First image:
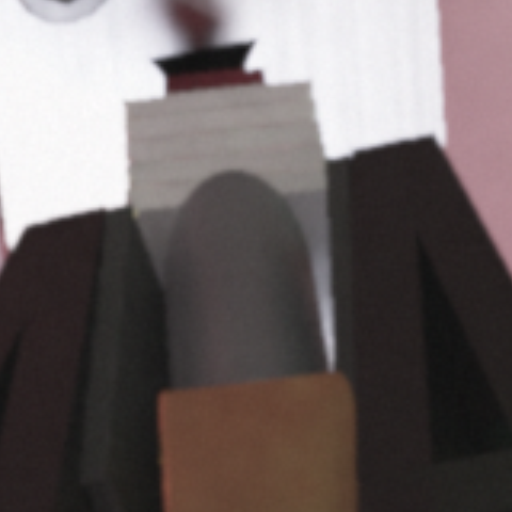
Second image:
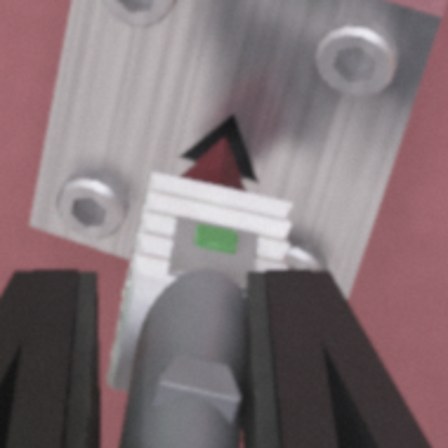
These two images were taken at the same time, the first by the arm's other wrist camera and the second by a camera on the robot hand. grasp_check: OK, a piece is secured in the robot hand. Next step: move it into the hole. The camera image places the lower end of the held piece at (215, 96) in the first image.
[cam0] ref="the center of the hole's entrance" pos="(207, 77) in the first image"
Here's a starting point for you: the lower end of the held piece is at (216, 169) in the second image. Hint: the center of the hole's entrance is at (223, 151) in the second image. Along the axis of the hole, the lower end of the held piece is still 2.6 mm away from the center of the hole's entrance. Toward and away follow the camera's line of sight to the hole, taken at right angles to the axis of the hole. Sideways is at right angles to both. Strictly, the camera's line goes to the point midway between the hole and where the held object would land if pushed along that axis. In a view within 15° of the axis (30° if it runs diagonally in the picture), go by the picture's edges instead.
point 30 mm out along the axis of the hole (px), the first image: (332, 344)
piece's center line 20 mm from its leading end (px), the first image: (238, 278)
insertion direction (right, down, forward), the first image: [-0.24, -0.32, 0.92]
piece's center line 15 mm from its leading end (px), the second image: (200, 289)
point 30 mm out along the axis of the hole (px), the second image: (123, 393)
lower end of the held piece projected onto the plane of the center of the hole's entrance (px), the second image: (224, 151)
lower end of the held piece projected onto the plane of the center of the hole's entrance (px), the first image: (206, 77)
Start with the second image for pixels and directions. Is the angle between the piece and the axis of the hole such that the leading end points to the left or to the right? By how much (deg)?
9 degrees left
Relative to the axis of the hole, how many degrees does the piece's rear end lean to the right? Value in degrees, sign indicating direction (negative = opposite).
9
